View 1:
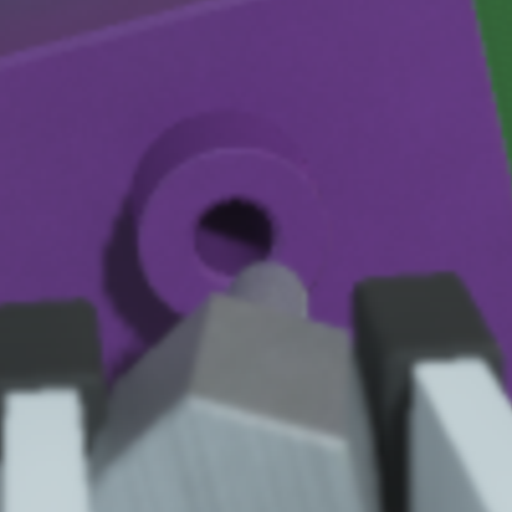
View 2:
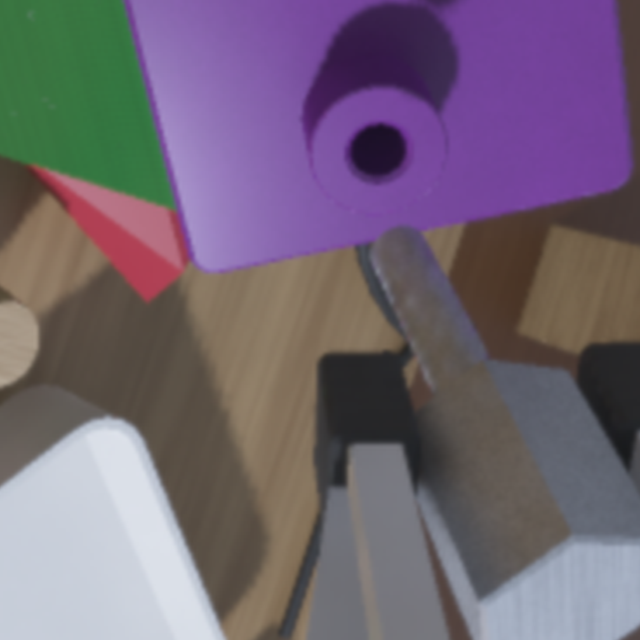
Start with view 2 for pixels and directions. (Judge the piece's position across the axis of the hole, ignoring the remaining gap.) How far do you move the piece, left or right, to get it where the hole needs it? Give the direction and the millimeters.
1.4 mm right
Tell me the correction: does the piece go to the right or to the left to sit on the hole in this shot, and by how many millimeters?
To the right, 1.4 millimeters
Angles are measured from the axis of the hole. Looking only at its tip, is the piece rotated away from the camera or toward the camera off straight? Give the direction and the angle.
Toward the camera, 9°
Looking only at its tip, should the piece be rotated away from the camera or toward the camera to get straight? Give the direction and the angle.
Away from the camera, 9°
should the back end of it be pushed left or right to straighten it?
left
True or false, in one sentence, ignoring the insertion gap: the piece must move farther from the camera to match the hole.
False, it must not move farther from the camera.
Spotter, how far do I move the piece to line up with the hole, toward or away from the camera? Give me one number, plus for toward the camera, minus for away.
+2.2 mm
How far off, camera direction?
2.2 mm too far from the camera.
